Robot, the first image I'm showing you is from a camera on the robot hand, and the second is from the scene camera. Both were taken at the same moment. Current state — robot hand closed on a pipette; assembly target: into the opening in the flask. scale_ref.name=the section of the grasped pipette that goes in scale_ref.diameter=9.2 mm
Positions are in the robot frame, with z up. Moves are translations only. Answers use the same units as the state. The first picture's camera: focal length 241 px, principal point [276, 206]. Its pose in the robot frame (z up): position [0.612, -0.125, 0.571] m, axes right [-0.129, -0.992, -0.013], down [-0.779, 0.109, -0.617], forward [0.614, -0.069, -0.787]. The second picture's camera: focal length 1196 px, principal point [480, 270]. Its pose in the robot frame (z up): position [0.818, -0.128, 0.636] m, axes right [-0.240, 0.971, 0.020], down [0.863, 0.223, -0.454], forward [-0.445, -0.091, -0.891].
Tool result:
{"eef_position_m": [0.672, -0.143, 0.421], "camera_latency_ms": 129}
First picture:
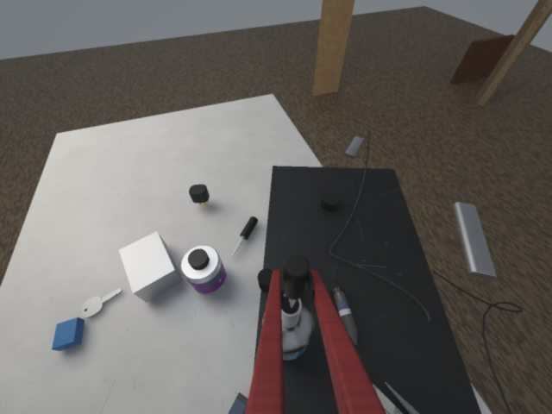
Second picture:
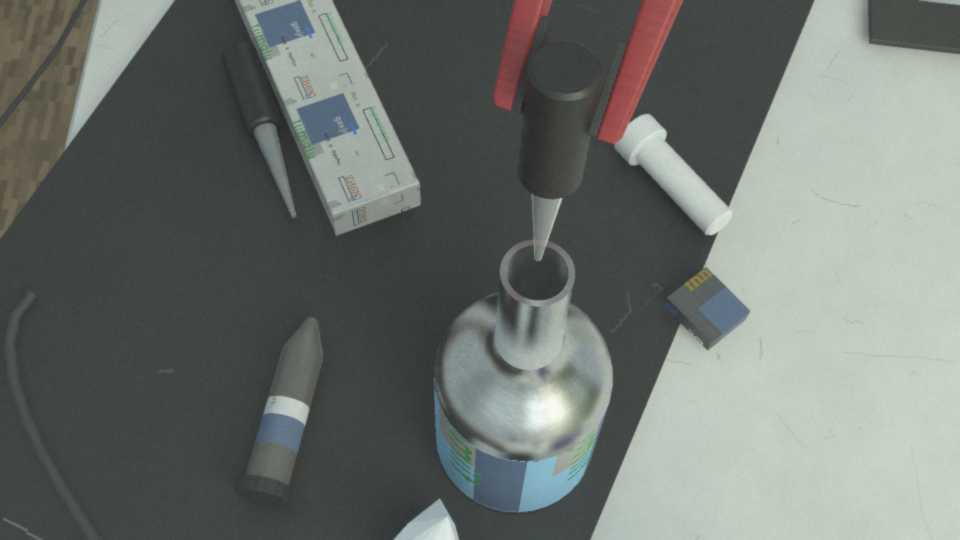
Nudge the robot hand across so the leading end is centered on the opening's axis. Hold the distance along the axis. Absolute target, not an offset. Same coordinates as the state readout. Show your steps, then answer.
Now at [0.672, -0.143, 0.421]
Move by [0.003, 0.001, 0.000]
x: 0.672 + 0.003 = 0.675
y: -0.143 + 0.001 = -0.142
z: 0.421 + 0.000 = 0.421
Answer: [0.675, -0.142, 0.421]

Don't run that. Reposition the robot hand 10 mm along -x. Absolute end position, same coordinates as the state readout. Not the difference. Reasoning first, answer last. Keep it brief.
Now at [0.672, -0.143, 0.421]
Move by [-0.010, 0.000, 0.000]
x: 0.672 - 0.010 = 0.662
y: -0.143 + 0.000 = -0.143
z: 0.421 + 0.000 = 0.421
Answer: [0.662, -0.143, 0.421]
